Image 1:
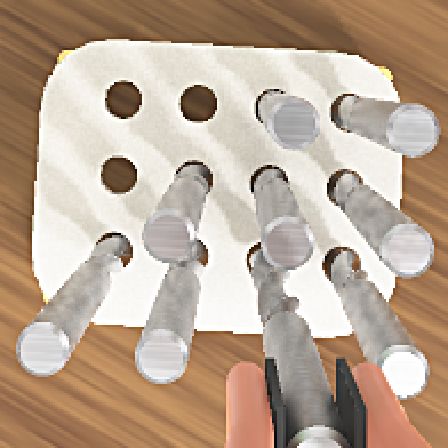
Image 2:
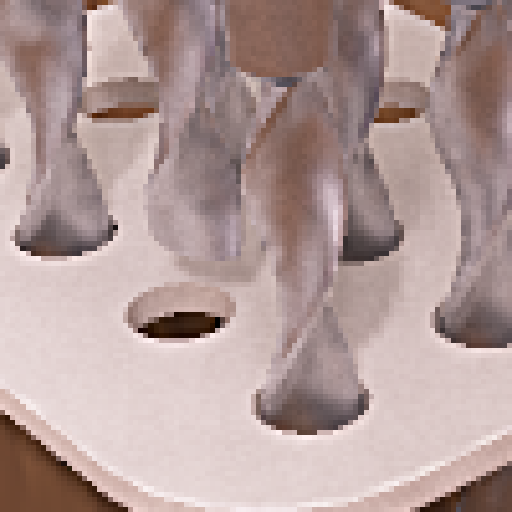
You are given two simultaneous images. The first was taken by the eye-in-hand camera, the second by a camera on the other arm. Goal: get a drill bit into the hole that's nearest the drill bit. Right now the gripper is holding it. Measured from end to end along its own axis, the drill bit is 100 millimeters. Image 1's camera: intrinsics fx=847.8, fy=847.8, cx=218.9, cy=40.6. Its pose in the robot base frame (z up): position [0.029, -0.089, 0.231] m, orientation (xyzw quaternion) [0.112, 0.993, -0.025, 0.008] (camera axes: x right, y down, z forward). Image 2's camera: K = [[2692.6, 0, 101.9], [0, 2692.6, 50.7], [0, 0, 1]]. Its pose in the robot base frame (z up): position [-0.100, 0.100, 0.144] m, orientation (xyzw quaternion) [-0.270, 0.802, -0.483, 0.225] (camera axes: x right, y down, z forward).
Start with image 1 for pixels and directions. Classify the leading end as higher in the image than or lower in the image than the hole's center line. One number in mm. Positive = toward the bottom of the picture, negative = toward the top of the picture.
-2.5
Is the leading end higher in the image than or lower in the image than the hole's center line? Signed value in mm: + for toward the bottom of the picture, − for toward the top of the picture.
-2.5
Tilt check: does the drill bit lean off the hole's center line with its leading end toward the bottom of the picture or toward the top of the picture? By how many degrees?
Up, 2°
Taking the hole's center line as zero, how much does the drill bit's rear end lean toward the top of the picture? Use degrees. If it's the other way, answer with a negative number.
-2
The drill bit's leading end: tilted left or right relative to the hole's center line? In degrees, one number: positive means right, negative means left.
-2
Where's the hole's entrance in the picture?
(265, 261)
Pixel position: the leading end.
(265, 255)
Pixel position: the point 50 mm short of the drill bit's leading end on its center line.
(283, 324)
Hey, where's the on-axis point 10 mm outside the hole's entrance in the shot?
(266, 270)
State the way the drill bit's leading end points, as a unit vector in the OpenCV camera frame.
[-0.01, 0.01, 1.00]
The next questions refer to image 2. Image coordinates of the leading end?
(198, 245)
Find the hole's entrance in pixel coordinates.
(180, 311)
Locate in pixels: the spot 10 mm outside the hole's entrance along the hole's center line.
(169, 208)
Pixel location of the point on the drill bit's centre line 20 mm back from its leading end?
(173, 37)
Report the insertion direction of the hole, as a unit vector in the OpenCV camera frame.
[0.10, 0.90, 0.43]
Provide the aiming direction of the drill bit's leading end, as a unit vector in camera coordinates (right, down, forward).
[0.11, 0.87, 0.47]
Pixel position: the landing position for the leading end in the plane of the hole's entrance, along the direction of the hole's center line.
(203, 299)
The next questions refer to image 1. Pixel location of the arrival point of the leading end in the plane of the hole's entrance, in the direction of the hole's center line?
(265, 250)
